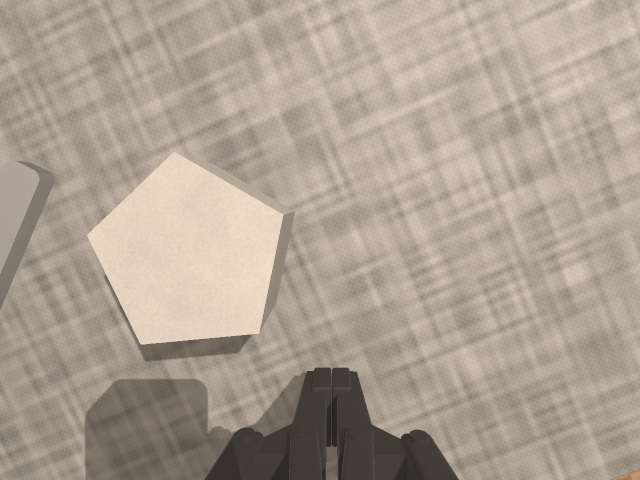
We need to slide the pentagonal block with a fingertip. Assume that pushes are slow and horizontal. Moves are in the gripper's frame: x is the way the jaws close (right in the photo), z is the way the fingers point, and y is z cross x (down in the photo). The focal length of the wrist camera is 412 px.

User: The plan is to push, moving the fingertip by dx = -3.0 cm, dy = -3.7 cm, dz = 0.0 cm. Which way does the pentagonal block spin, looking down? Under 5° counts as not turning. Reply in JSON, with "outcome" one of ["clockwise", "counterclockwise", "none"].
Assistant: {"outcome": "none"}
